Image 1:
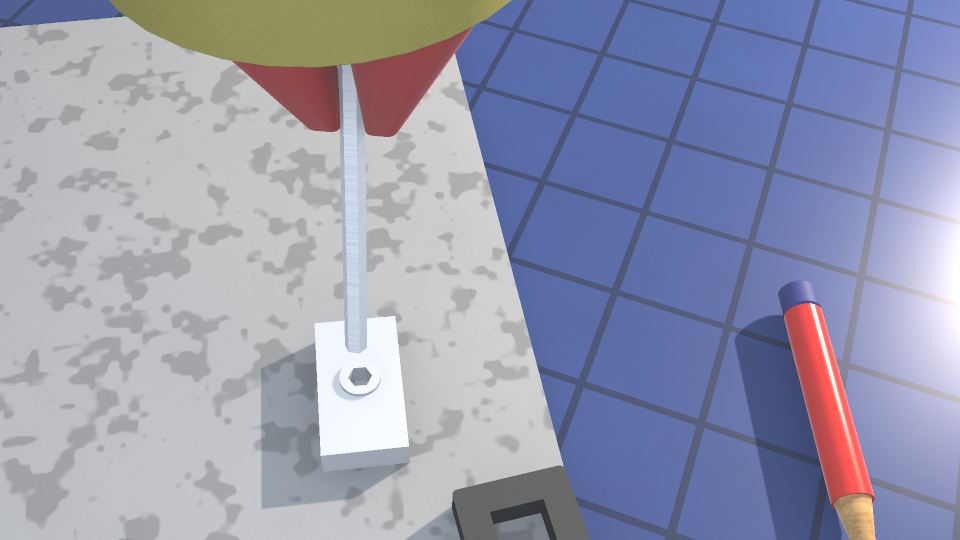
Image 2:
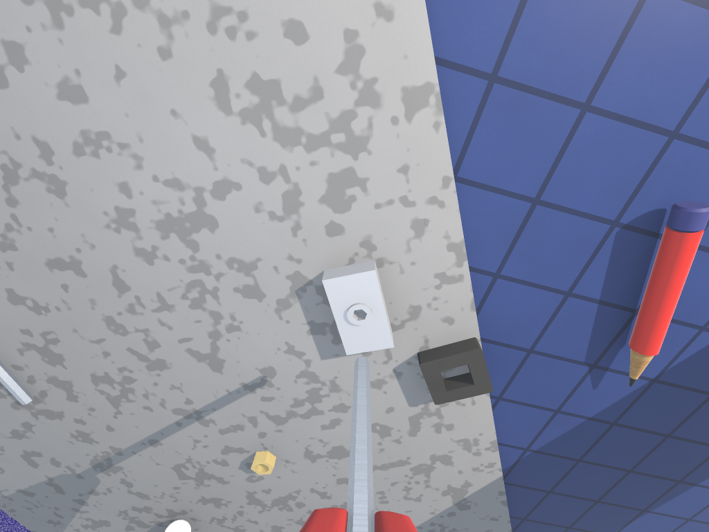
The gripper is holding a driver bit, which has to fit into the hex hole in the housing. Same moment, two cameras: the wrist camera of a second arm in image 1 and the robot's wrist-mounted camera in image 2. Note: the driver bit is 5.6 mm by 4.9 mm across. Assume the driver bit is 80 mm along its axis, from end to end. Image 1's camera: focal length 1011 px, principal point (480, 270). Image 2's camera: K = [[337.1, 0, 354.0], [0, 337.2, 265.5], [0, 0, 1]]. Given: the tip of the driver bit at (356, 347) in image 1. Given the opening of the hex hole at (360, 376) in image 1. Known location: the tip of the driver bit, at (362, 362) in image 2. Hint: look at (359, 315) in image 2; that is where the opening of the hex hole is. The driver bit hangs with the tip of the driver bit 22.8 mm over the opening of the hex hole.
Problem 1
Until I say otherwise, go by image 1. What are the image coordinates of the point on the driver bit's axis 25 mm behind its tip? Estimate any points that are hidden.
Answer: (354, 267)
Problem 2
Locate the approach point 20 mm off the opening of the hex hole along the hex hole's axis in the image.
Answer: (355, 334)
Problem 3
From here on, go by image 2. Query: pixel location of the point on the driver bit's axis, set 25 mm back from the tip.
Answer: (361, 402)
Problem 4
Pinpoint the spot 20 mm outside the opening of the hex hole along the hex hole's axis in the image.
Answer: (358, 345)
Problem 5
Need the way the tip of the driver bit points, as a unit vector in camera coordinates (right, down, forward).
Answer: [0.03, -0.22, 0.98]
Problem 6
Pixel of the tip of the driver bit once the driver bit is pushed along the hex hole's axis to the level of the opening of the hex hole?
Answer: (362, 325)
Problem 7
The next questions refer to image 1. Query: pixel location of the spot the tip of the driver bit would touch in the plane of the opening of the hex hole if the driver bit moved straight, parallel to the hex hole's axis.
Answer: (361, 394)
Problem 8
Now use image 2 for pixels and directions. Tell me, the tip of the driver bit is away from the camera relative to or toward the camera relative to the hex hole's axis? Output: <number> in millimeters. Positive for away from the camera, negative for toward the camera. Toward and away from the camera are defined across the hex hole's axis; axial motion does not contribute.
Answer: 5.5
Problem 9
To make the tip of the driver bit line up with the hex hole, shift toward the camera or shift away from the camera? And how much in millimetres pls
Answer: 5.5 mm toward
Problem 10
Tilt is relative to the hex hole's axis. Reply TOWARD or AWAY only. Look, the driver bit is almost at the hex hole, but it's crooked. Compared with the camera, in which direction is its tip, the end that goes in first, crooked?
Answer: AWAY
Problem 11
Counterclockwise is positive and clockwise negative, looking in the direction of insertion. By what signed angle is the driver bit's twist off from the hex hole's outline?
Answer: -14.4°
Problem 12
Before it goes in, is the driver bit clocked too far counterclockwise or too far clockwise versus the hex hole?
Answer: clockwise
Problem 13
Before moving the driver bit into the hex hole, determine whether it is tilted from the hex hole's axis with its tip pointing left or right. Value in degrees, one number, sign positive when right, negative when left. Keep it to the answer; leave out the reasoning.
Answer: 0.0
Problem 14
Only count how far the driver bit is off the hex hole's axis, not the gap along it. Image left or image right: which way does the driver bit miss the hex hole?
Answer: Image right
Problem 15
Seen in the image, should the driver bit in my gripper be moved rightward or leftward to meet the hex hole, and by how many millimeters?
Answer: Leftward, 1.4 mm
